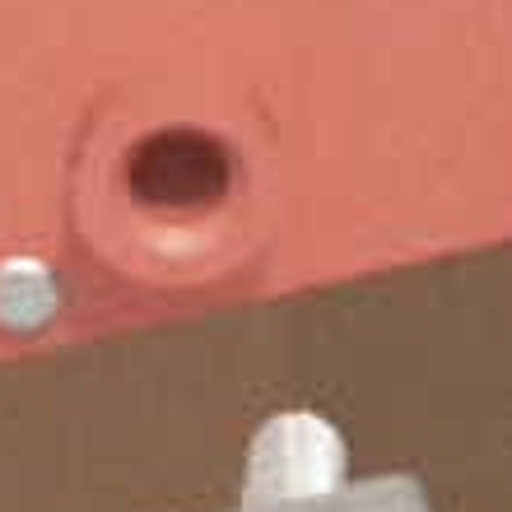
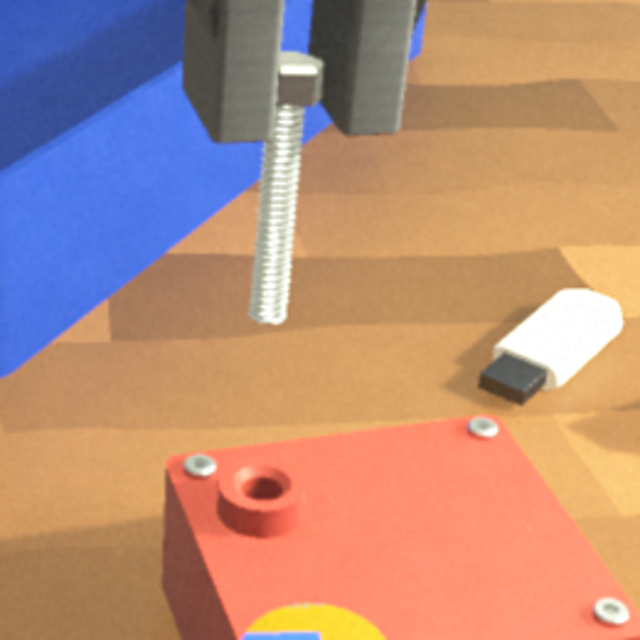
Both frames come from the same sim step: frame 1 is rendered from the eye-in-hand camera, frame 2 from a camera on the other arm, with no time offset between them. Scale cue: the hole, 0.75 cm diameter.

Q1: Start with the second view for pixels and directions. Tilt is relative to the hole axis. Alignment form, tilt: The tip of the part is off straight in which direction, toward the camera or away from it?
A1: The tip is off straight by 7° toward the camera.

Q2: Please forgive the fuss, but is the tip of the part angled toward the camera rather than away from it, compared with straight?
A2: Yes

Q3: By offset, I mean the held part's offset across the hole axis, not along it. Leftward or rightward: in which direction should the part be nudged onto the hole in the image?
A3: Rightward

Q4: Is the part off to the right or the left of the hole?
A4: It's off to the left.

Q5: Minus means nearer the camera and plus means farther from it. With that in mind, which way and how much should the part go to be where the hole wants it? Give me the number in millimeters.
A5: +5.4 mm
